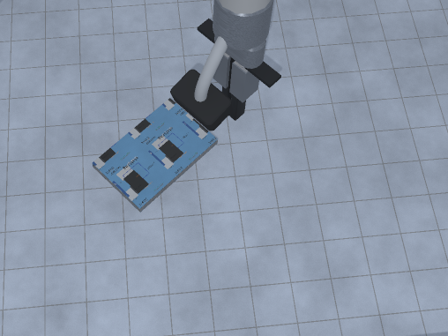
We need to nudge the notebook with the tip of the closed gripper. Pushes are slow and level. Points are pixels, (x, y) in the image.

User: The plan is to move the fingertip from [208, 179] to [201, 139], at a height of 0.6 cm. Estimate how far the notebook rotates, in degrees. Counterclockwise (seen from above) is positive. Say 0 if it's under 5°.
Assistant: 20

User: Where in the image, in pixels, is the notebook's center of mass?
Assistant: [155, 153]

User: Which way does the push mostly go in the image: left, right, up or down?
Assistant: up
